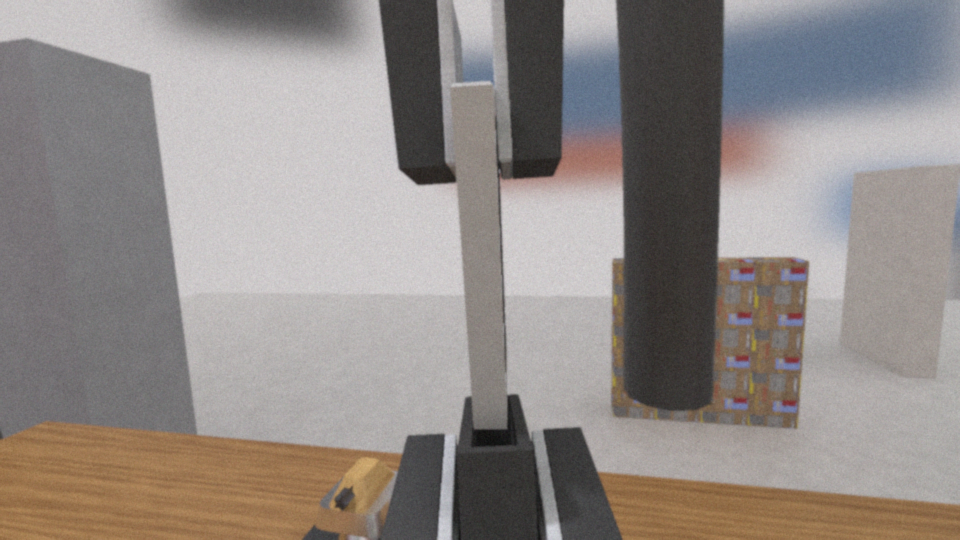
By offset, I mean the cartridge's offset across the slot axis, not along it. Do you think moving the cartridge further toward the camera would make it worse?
No
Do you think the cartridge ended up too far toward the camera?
No
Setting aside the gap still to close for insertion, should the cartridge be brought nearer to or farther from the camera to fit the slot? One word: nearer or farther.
nearer
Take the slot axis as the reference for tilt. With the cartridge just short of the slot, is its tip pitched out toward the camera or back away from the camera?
Back away from the camera
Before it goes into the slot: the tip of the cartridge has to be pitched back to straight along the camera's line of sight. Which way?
Toward the lens
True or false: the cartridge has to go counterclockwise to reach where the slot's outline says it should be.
True.
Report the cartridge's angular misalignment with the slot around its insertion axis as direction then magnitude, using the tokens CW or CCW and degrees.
CW 3.5
